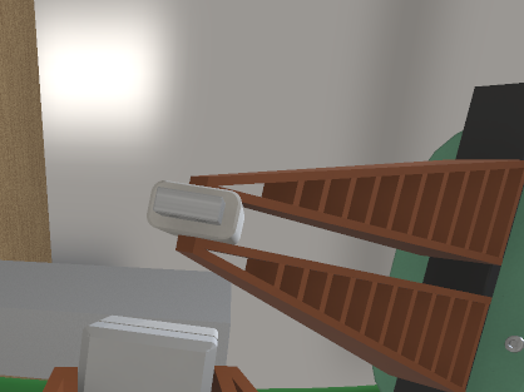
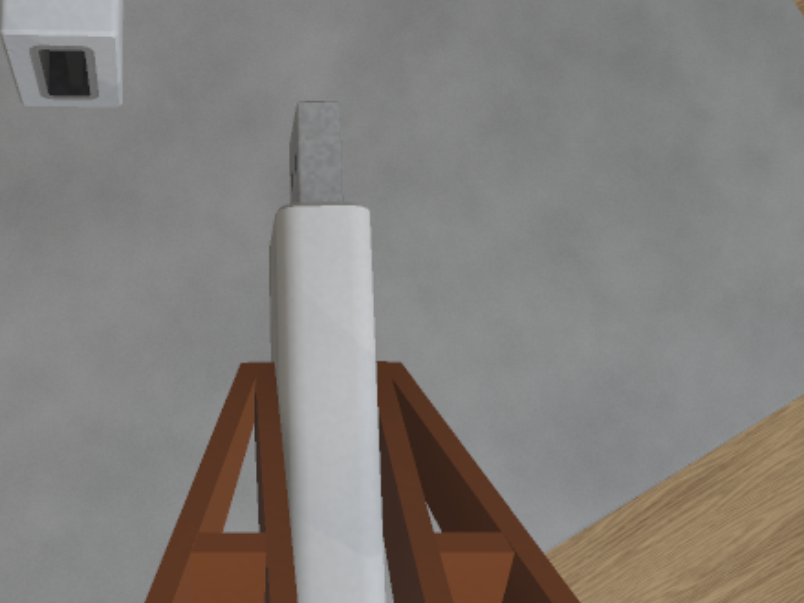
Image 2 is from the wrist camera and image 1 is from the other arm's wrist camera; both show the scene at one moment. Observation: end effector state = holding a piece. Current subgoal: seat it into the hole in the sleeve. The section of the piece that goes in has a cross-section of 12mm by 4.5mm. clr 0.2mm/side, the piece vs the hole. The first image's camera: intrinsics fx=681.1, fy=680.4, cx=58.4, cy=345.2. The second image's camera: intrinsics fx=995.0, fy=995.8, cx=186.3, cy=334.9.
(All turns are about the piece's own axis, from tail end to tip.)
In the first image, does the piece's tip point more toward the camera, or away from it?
Toward
